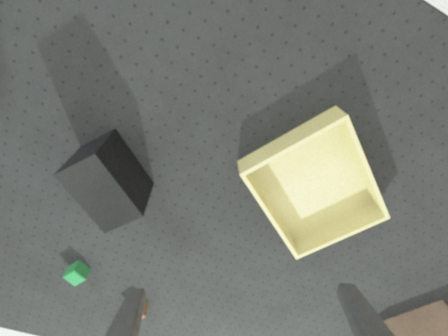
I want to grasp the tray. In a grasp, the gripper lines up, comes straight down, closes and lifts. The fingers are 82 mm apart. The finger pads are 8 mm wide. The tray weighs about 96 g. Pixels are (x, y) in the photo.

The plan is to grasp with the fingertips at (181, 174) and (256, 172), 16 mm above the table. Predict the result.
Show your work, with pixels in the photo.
Way in: clear.
The fingers overlap it by 16 mm from their tips.
Width at the pads: 9 mm
Once gripped, the pads press on it about 20° from head-on.
Weight: about 96 g
Center of mass: (312, 187), 83 mm horizontally from the middle of where it's gripped
The pads can hold that.
Answer: It's held firmly, and lifts cleanly.
